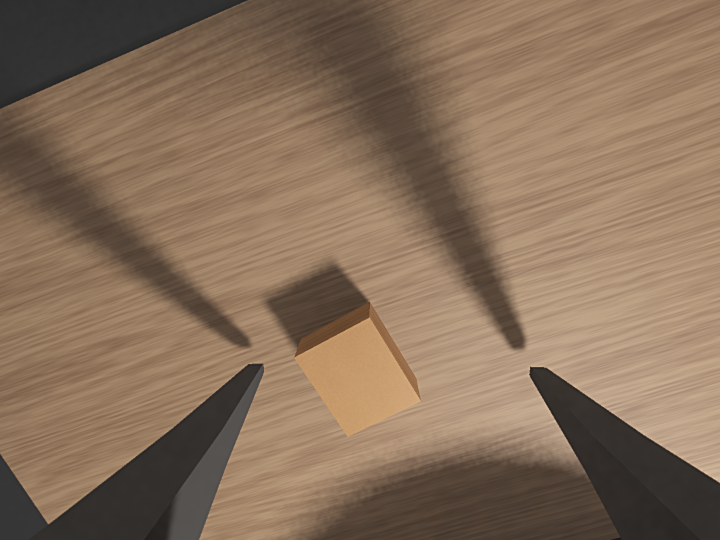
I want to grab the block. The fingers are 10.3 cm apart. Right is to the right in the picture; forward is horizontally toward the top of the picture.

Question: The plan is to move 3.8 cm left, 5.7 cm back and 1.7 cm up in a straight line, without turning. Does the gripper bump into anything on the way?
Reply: No
